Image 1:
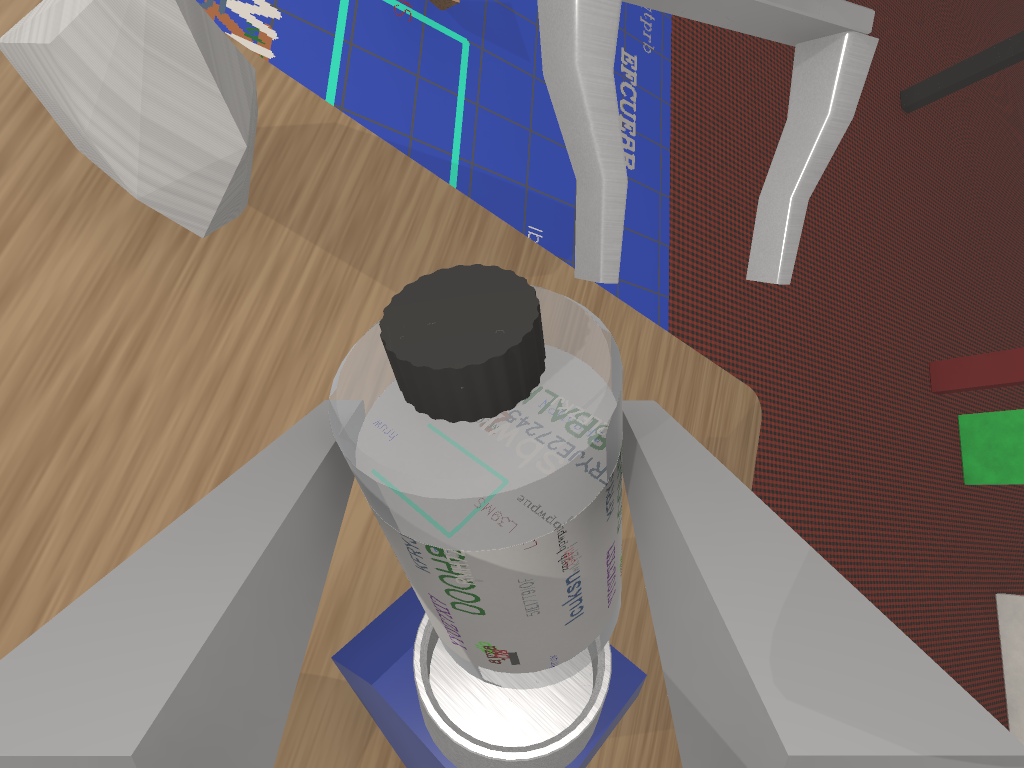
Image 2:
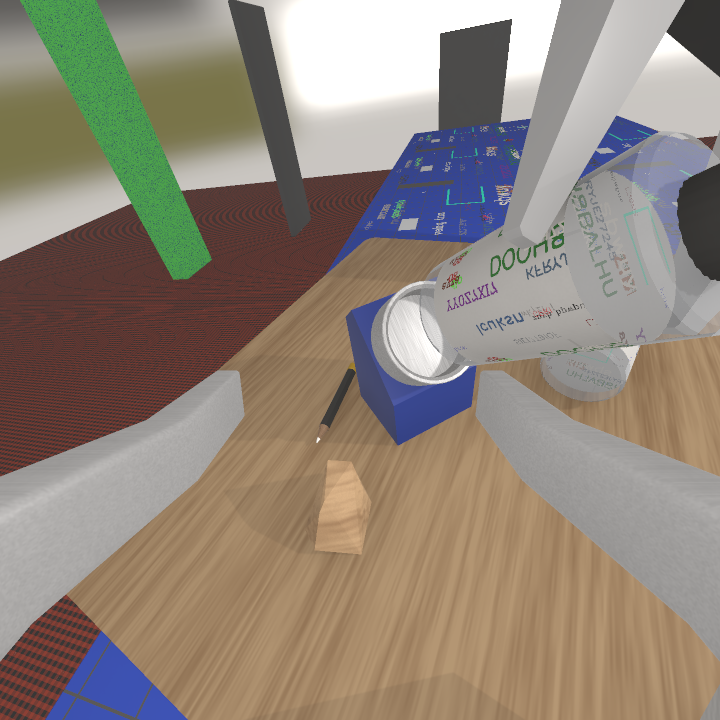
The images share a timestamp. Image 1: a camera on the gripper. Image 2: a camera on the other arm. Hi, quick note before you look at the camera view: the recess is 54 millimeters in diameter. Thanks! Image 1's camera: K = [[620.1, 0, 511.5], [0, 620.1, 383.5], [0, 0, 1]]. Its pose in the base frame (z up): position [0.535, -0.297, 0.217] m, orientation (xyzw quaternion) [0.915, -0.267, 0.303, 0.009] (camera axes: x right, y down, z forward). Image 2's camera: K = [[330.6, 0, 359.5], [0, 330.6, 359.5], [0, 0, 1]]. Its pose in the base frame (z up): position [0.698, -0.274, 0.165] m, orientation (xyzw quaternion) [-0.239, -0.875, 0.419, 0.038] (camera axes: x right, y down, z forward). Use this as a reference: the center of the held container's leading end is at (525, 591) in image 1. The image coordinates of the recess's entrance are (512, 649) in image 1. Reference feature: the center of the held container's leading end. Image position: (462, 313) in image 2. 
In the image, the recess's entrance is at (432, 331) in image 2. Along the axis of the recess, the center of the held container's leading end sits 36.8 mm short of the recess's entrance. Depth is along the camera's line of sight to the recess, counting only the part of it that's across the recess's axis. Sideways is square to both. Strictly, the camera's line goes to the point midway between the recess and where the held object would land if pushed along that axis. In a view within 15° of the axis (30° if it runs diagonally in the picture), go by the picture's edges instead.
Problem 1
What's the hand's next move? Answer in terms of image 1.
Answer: Swing the held container's tail end 8° right and 4° away from the camera, pivoting on its leading end. Move the held container 2.7 mm left. Then push it straight in.
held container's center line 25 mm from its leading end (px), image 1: (514, 546)
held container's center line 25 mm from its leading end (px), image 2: (503, 298)
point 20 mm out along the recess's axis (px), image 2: (449, 323)
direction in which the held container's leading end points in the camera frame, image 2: [-0.39, 0.10, 0.92]
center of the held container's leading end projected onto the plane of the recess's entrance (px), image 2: (428, 328)
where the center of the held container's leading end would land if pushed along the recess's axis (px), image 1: (521, 650)
